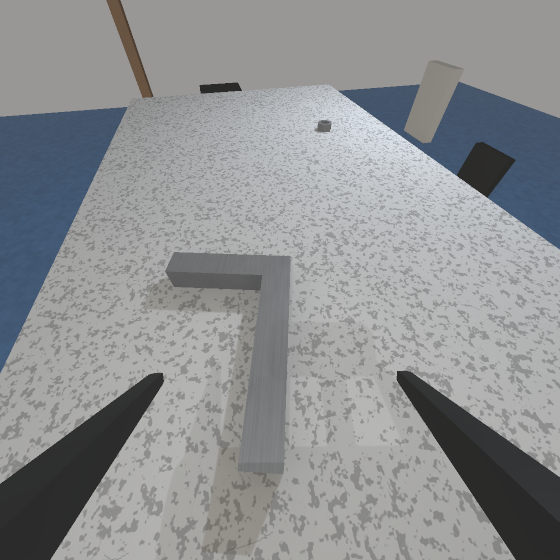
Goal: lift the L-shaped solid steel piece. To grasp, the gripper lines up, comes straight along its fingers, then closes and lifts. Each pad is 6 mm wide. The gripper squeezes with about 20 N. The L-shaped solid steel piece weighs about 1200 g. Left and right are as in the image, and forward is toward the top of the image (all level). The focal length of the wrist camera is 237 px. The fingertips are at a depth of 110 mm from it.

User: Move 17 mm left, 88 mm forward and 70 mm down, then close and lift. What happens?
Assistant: It's held firmly, and lifts cleanly.

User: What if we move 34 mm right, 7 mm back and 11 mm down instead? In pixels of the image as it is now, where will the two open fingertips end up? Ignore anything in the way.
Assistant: (238, 400) and (463, 398)

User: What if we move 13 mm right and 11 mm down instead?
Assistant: (198, 384) and (415, 381)

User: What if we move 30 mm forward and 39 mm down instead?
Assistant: (199, 347) and (360, 346)

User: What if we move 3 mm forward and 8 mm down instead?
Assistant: (170, 376) and (389, 374)
